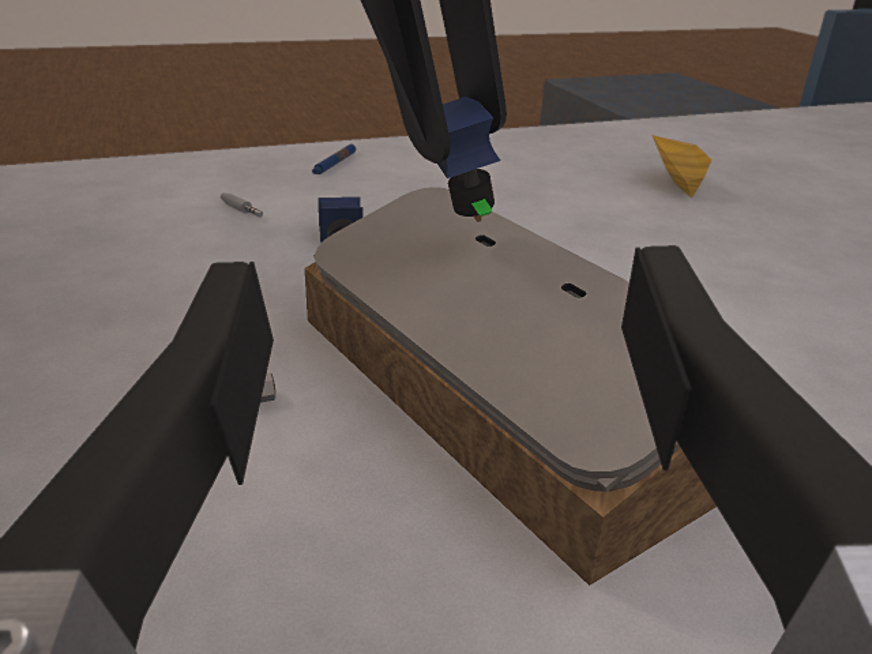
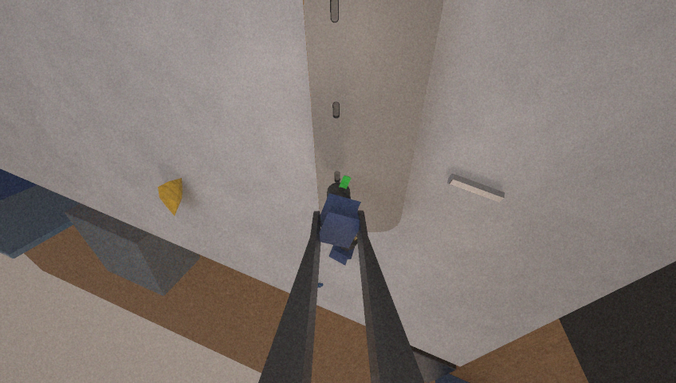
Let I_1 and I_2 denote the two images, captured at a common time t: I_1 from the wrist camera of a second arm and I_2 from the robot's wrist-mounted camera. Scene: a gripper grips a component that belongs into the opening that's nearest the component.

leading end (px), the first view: (476, 216)
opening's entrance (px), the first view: (485, 240)
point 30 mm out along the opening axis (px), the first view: (471, 170)
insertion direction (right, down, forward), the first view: [0.21, 0.75, 0.63]
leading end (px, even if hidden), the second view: (338, 187)
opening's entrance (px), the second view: (337, 177)
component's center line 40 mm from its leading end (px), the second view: (339, 230)
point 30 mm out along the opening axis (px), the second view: (337, 204)
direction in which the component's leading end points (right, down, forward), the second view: [-0.01, -0.58, 0.82]
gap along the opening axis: 10.6 mm
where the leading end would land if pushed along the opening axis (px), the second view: (338, 178)
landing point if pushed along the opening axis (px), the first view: (481, 240)

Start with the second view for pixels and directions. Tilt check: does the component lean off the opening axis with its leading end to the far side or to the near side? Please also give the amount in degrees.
0°

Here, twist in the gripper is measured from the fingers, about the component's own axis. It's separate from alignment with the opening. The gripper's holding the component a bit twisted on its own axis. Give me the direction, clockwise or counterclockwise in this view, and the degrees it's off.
Clockwise, 20°

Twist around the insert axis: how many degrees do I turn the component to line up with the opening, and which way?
20°, counterclockwise

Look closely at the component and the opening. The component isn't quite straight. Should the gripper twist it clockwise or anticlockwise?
anticlockwise

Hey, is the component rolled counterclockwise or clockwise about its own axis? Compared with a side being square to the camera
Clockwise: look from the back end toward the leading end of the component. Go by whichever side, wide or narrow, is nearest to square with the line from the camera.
clockwise
